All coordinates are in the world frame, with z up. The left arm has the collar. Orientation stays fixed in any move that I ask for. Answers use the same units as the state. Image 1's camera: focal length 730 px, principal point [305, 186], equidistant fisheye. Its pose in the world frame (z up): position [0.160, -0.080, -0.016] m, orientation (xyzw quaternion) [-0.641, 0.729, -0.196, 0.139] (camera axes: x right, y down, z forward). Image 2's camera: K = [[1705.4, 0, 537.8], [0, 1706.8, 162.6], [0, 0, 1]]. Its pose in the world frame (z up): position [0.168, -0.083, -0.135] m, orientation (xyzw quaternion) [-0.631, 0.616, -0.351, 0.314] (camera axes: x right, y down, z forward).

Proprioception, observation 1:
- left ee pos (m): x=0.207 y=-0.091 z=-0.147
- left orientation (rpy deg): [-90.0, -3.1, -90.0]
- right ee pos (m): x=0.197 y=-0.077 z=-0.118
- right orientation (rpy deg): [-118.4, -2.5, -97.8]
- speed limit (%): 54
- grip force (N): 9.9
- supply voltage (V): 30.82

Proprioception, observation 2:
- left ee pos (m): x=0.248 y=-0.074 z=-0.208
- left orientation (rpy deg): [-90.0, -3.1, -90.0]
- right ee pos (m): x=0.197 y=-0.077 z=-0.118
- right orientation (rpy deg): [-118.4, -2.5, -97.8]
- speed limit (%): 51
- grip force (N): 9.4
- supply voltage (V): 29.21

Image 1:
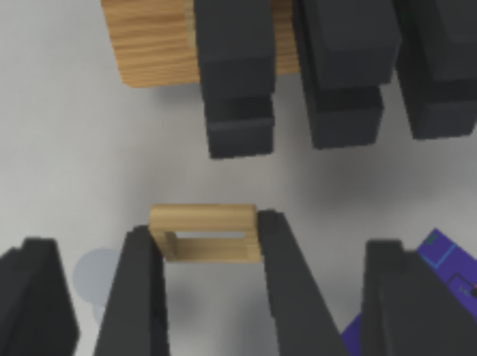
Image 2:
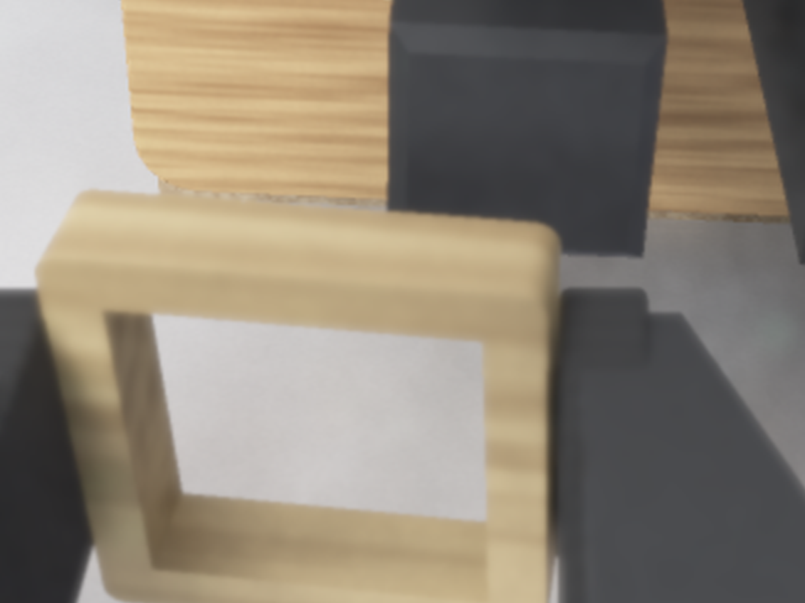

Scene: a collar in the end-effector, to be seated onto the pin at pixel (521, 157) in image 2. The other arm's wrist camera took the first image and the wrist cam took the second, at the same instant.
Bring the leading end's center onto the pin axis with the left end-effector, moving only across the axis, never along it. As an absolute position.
x=0.248 y=-0.086 z=-0.207
